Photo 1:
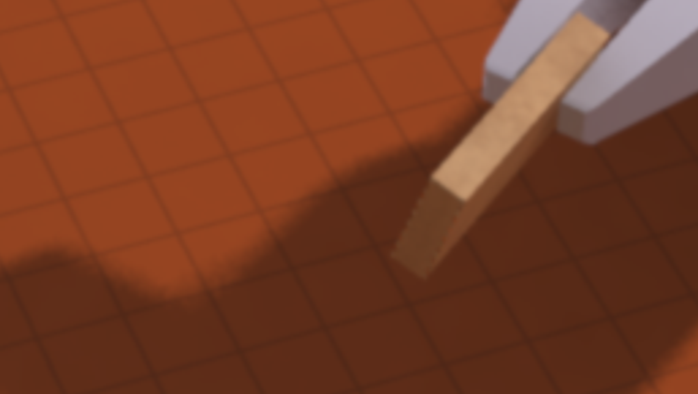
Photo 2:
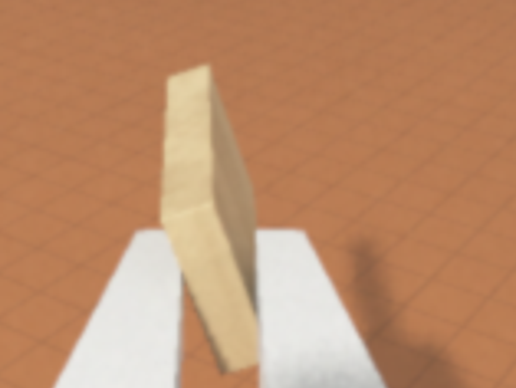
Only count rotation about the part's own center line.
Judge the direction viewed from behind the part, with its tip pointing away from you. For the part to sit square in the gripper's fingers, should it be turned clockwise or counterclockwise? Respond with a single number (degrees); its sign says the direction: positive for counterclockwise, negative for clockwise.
-18.9
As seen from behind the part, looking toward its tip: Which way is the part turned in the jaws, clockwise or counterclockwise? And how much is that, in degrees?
18.9° counterclockwise
